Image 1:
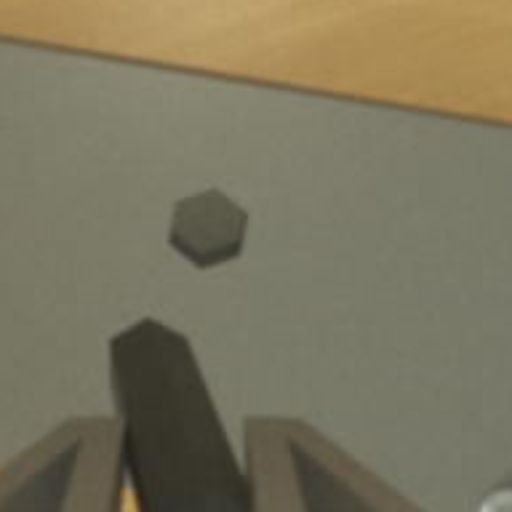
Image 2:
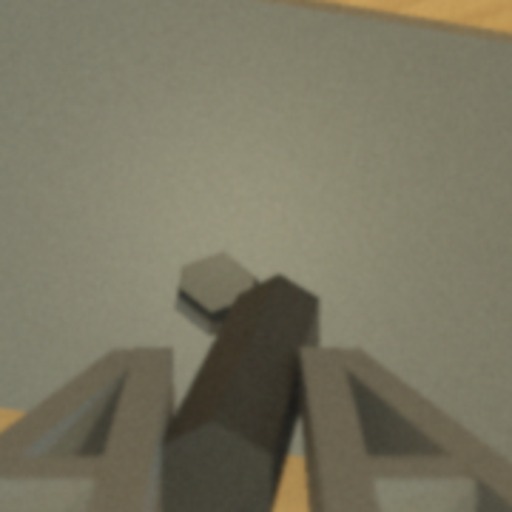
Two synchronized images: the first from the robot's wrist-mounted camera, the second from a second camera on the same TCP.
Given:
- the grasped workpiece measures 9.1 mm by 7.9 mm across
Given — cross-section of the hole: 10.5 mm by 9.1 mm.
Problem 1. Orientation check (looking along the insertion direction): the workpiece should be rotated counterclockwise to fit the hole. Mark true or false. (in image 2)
False

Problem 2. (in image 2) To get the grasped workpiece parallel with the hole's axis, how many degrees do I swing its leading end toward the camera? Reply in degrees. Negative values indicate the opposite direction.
2
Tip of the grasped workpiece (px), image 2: (278,319)
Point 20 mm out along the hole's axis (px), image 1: (210,268)
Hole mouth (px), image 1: (208,228)
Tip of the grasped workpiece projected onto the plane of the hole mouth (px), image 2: (272,234)
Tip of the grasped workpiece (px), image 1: (147,359)
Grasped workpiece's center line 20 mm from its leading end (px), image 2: (250,390)

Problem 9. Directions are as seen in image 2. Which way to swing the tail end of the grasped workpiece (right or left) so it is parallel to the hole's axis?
Right

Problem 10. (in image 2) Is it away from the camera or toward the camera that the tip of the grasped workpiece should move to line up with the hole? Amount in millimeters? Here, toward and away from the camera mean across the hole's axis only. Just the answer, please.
7.1 mm away

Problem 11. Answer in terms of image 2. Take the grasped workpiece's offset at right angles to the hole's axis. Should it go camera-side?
No.

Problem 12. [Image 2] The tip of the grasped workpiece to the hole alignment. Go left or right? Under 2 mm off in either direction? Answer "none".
Left

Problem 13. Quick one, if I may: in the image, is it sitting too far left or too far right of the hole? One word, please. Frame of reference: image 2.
right
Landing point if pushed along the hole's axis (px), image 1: (155,285)
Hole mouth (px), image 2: (216,294)
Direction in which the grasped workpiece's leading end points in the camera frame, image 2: [0.14, -0.12, 0.98]
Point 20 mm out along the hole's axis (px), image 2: (212,355)

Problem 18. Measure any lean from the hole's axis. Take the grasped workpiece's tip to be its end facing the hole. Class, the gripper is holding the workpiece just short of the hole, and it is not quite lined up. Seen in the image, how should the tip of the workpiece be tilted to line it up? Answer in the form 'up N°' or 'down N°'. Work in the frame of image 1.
down 2°

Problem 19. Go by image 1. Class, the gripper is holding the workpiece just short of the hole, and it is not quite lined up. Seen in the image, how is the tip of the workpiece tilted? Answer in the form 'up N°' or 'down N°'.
up 2°
